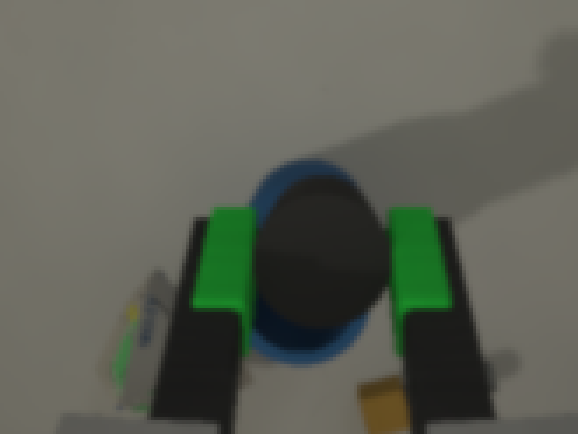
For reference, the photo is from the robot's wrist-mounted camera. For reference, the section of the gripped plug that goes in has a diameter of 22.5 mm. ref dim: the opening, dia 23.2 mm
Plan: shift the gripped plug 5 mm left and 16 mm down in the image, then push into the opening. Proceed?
No. Swing the gripped plug's tail end 3 deg up in the image, pivoting on its leading end. Then make that move, and guide it straight in.
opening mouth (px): [299, 300]
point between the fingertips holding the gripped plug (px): [322, 234]
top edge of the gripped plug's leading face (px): [322, 174]
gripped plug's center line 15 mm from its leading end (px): [322, 244]
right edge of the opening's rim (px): [356, 300]
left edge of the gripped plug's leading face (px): [270, 224]
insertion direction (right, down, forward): [0.00, 0.06, 1.00]
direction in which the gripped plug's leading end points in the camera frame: [0.00, 0.02, 1.00]

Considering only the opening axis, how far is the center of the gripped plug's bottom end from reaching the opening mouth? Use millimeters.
Hard to tell from this far: probably 0 to 12 mm. A closer look would settle it.
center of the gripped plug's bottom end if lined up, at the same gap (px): [299, 302]
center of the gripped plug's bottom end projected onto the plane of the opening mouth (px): [322, 223]
